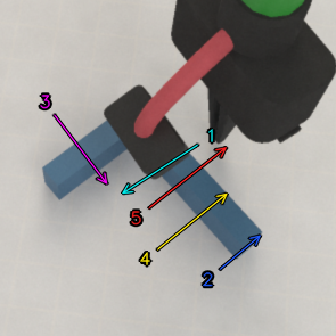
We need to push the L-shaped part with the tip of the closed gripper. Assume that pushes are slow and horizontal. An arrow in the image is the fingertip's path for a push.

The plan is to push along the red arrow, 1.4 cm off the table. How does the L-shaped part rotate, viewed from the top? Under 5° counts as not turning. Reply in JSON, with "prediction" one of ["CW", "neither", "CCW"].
{"prediction": "CCW"}

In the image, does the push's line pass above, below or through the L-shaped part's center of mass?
Below it

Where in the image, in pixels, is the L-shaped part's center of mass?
(152, 169)

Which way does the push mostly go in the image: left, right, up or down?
right

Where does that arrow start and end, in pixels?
From (149, 207) to (225, 148)
